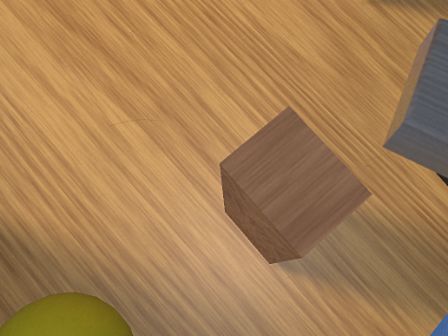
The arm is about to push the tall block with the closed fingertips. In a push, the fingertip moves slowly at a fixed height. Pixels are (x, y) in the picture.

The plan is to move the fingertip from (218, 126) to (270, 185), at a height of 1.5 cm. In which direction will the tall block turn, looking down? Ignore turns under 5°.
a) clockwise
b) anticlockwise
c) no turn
a
